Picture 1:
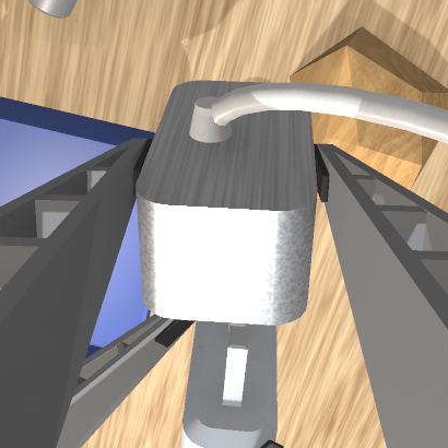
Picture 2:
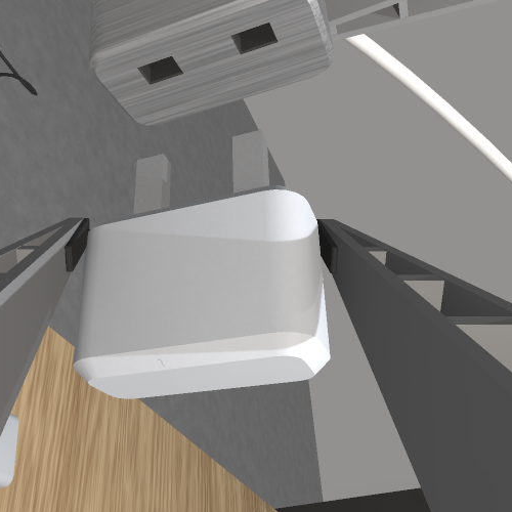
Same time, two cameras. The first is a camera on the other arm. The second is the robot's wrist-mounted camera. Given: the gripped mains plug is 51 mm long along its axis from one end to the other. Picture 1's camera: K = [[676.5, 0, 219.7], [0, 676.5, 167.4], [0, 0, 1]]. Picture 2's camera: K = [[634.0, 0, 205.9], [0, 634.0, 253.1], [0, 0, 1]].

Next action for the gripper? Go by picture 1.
Tilt the gripped mains plug's back end 3° right and 2° closer to the camera, pivoting on its tip. Move the gripped mains plug 6.5 mm left and 4.6 mm closer to the camera. Then slide it straight in.
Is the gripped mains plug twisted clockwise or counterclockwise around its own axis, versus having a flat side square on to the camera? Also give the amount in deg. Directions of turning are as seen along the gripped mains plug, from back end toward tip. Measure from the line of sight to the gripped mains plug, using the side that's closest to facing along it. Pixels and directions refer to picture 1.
2° clockwise
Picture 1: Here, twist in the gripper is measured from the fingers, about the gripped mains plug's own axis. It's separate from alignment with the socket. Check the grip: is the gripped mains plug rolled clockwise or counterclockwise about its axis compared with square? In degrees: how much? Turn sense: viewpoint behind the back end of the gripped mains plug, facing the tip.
22° counterclockwise
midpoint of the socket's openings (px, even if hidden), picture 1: [210, 239]
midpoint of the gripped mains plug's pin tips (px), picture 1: [240, 299]
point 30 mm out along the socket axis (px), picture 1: [210, 351]
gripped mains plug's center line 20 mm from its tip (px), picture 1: [233, 363]
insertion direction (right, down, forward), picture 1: [0.01, -0.88, -0.48]
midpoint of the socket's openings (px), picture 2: [206, 55]
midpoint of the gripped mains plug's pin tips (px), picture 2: [200, 148]
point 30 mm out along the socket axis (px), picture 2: [214, 172]
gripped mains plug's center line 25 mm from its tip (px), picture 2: [199, 251]
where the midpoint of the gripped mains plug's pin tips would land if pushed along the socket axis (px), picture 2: [196, 79]
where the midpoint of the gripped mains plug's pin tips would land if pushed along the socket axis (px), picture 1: [243, 227]
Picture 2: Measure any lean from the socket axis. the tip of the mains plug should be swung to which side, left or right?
left
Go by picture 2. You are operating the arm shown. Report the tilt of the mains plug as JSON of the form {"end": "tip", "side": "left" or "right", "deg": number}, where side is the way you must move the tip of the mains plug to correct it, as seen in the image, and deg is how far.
{"end": "tip", "side": "left", "deg": 3}
